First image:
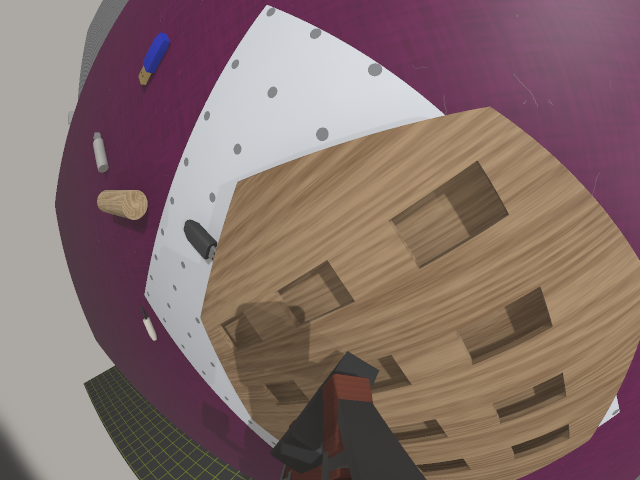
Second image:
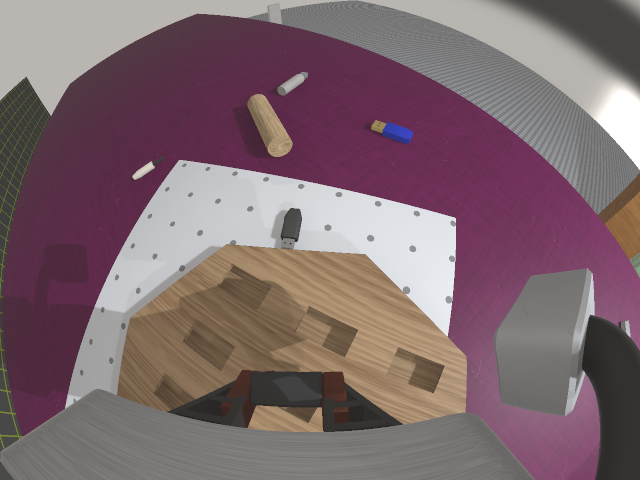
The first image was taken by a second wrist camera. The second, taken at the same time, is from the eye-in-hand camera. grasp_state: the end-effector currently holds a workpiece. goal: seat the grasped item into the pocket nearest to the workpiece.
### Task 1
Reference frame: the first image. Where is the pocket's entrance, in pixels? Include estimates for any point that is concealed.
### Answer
(368, 379)
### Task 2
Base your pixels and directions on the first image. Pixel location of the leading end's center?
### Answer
(347, 378)
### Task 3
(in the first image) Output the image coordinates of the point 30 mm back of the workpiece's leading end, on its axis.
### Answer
(306, 443)
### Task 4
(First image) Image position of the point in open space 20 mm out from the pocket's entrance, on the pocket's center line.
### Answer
(349, 417)
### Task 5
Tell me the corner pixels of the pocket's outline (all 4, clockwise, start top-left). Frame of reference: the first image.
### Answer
(329, 371), (391, 354), (411, 384), (349, 397)
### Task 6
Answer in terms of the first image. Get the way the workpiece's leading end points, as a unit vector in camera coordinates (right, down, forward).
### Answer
[0.45, -0.23, 0.86]
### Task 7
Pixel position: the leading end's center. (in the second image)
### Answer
(296, 383)
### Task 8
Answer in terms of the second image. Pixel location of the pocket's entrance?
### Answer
(289, 396)
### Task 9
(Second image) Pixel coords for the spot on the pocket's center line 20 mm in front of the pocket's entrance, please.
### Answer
(283, 402)
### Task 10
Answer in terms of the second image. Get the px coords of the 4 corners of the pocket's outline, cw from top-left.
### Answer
(272, 369), (323, 396), (308, 423), (257, 395)
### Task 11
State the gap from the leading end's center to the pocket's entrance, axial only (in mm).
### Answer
8.9 mm
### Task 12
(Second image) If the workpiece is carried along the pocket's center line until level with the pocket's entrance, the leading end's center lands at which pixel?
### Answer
(298, 382)
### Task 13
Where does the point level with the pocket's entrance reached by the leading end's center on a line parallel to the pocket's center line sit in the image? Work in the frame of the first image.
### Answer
(356, 363)
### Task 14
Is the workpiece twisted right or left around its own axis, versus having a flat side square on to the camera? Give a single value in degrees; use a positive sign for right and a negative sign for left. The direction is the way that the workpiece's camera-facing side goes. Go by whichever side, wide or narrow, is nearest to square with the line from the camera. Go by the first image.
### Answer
7
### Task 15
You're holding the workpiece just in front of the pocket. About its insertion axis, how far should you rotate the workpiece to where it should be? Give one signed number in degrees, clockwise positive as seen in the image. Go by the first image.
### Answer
+29°
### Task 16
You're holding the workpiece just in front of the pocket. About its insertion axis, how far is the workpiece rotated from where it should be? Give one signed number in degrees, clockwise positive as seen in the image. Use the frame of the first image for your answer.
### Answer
-29°
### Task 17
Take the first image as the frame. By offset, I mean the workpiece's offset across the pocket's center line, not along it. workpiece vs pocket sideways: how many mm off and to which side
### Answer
7.1 mm, left
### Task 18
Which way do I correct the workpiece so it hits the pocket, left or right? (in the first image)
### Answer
right
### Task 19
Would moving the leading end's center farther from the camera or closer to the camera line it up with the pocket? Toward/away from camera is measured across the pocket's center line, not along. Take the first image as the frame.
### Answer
Farther
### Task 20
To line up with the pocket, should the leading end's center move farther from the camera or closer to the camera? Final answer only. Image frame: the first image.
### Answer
Farther
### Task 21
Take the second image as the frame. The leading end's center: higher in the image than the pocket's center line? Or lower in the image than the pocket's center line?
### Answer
Higher
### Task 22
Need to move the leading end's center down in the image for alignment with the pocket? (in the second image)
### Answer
Yes
